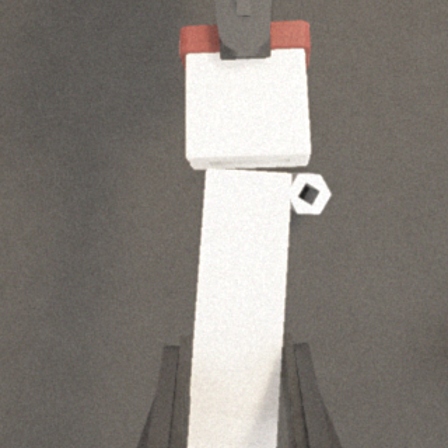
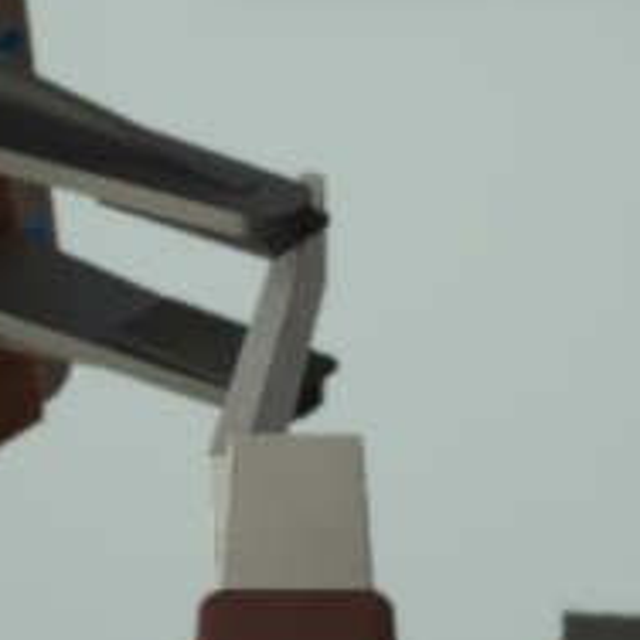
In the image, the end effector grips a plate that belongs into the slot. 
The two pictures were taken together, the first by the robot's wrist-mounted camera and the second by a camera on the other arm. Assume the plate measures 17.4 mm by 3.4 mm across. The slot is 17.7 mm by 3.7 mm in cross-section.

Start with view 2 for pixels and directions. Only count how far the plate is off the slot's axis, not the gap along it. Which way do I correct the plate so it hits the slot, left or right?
right
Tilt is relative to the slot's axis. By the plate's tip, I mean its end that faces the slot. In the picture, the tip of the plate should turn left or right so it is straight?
right
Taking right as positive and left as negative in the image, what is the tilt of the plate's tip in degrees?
-9°
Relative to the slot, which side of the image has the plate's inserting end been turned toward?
Left
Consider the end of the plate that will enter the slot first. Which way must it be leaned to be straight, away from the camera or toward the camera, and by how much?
Toward the camera, 6°
